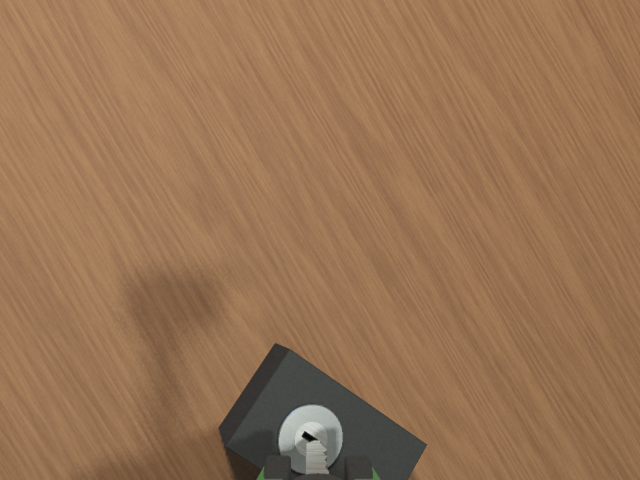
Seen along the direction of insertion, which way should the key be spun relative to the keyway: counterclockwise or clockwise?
It should be spun clockwise.
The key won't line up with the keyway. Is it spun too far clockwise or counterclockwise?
It's spun 35° too far counterclockwise.
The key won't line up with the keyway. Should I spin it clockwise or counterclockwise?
Spin it 35° clockwise.
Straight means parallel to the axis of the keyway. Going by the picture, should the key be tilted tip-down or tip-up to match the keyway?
tip-down
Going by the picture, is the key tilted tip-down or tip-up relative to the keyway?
tip-up
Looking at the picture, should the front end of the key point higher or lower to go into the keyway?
lower
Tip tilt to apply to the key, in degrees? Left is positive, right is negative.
+15°
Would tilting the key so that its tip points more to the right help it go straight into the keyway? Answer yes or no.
no
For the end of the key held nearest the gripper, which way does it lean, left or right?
left
